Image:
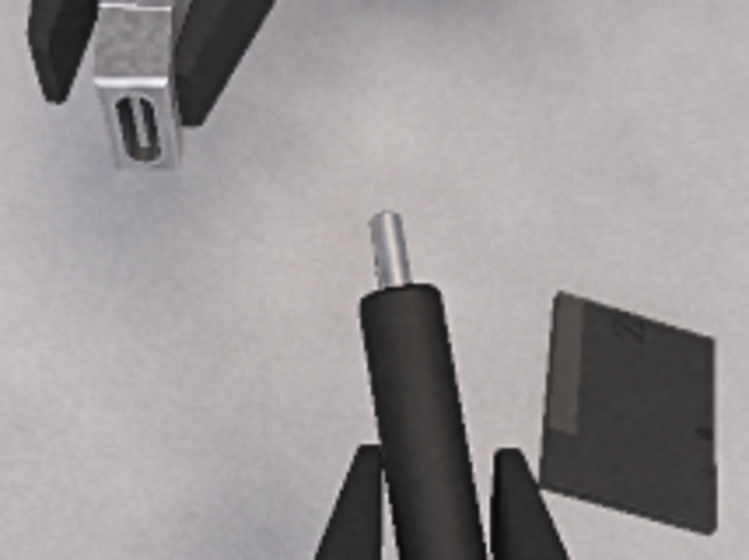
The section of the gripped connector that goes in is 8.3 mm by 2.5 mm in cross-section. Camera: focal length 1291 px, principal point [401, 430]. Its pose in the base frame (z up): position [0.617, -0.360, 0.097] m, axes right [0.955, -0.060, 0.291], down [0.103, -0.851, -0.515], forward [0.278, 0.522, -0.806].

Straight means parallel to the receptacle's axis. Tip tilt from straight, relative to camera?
13° toward the camera.

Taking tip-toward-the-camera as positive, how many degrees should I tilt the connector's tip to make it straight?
-13 degrees

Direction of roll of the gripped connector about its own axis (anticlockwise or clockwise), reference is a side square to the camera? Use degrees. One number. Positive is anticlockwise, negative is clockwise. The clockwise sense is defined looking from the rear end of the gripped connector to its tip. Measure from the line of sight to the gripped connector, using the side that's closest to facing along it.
-2

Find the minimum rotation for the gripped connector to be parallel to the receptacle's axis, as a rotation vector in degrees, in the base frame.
[-11, 1, -11]

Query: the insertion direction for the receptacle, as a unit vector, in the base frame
[0.00, 0.99, 0.11]

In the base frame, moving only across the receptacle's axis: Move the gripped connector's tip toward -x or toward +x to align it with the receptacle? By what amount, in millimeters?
19.3 mm -x

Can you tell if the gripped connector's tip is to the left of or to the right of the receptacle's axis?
right

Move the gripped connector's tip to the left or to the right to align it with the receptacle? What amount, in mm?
20.5 mm left

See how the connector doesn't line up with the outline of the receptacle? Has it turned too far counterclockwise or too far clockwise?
counterclockwise

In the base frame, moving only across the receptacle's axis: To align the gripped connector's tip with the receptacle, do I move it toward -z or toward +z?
-z

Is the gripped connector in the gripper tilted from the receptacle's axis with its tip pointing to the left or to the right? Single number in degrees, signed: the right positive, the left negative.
-9

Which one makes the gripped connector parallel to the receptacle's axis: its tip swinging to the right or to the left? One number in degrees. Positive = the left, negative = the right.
-9

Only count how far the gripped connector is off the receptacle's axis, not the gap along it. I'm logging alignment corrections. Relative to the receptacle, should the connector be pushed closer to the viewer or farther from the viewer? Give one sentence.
It should be pushed farther from the viewer.

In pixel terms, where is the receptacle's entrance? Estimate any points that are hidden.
[139, 129]

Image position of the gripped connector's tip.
[385, 229]

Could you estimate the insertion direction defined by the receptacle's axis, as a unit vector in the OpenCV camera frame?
[-0.03, -0.90, 0.43]

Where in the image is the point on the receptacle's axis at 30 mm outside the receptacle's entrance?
[115, 448]

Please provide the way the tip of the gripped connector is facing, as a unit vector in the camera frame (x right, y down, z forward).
[-0.16, -0.97, 0.20]

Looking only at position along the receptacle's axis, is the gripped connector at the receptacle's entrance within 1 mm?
no

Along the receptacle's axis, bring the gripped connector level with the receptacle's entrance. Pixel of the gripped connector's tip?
[382, 110]

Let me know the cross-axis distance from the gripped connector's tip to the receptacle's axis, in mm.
20.9
